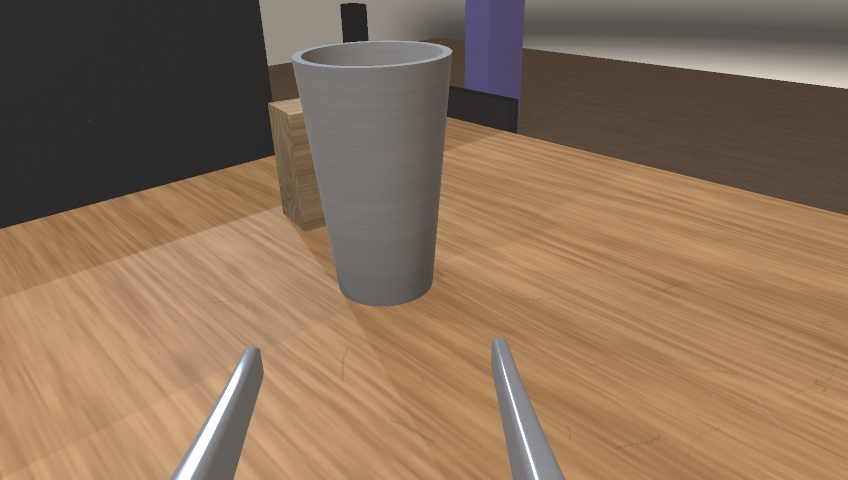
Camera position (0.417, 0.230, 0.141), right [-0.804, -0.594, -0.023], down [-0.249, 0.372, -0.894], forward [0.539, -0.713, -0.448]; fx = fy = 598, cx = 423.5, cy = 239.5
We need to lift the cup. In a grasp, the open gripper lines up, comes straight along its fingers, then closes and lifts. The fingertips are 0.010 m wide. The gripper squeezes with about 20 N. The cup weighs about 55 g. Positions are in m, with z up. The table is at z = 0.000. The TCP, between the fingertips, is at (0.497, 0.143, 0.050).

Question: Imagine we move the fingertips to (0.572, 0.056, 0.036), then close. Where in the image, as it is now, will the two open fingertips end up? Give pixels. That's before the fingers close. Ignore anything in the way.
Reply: (314, 218) and (445, 214)

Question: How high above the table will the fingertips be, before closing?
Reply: 0.036 m

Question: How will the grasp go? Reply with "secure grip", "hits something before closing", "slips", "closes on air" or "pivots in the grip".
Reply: secure grip

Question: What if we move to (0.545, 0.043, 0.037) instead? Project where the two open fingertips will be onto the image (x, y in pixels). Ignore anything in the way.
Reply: (380, 220) and (514, 215)

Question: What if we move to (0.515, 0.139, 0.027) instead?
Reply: (244, 396) and (442, 388)

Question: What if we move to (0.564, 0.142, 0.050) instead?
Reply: (121, 280) and (305, 273)

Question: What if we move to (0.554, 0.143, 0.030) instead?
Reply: (150, 347) and (331, 340)
